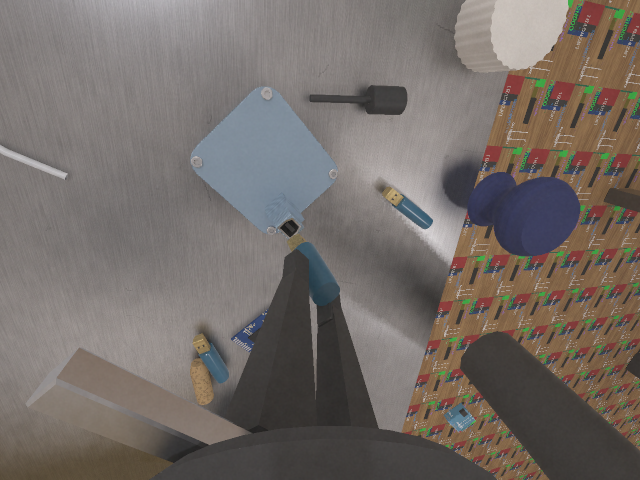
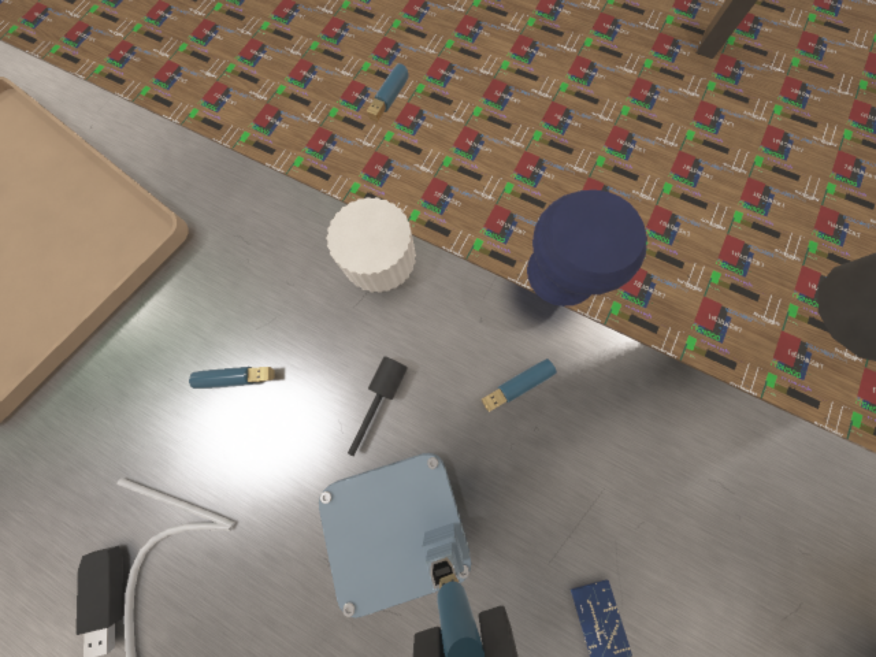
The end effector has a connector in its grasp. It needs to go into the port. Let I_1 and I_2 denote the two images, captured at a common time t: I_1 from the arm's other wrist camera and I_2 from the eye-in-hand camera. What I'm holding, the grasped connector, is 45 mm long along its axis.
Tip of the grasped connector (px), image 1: (296, 240)
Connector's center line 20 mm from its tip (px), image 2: (455, 613)
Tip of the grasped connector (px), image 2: (449, 586)
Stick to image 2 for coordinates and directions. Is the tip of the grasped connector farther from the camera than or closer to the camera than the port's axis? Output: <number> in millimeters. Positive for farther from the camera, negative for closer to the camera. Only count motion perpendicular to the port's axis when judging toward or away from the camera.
-0.2
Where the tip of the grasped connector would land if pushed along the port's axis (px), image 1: (292, 232)
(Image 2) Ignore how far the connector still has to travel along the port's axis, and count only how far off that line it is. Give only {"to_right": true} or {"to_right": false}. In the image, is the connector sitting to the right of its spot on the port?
{"to_right": true}
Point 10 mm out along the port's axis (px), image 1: (293, 235)
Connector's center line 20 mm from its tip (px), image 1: (308, 261)
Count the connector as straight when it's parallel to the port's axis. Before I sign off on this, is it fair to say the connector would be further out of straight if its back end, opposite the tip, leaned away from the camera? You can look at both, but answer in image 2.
No
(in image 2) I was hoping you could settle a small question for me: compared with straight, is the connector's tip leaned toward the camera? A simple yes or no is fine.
No
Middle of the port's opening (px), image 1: (290, 227)
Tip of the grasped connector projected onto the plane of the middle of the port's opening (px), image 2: (449, 572)
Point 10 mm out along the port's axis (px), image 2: (442, 584)
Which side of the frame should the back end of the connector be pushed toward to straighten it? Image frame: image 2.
Left
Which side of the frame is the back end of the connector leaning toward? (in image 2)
Right
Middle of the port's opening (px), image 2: (442, 572)
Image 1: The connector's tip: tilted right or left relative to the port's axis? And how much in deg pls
3° left
